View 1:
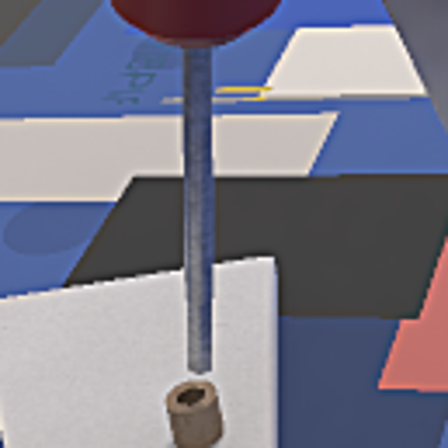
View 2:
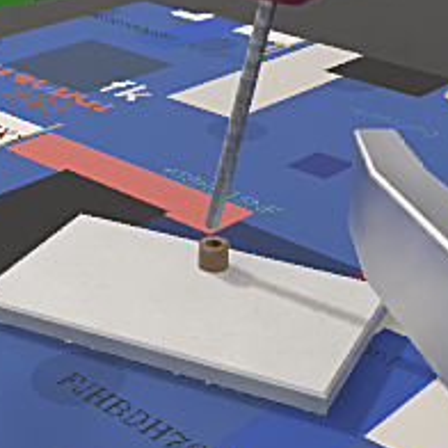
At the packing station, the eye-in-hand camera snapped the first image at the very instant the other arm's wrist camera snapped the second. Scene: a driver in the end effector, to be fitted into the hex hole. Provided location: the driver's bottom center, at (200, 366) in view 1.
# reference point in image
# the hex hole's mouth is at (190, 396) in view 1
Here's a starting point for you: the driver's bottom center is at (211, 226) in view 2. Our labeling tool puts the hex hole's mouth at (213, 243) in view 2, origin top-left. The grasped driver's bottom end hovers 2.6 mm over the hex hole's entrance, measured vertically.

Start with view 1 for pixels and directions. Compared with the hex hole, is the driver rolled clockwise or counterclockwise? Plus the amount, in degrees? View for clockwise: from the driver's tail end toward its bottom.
Unclear from this view: probably between 27 deg clockwise and 7 deg counterclockwise. A closer look or another angle would help.
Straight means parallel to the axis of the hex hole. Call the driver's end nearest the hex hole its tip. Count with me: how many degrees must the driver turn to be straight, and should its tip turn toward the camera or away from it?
10 degrees, toward the camera.
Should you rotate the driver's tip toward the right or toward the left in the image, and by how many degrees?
Toward the right, 9°
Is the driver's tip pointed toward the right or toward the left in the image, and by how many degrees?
Toward the left, 9°
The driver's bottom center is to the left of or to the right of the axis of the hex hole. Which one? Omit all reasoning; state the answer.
right
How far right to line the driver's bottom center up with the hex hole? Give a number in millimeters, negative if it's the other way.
-1.7
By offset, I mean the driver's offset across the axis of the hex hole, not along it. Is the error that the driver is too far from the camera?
Yes
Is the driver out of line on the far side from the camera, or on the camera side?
On the far side from the camera, 1.1 mm.
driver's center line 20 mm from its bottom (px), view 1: (198, 222)
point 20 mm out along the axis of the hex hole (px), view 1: (157, 239)
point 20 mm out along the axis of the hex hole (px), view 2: (217, 148)
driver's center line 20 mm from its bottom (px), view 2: (235, 130)
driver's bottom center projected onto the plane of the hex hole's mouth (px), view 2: (210, 238)
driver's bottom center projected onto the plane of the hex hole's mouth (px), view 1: (204, 386)
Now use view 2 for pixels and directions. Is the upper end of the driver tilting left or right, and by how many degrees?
Right, 12 degrees
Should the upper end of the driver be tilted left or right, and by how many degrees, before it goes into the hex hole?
Left, 12 degrees
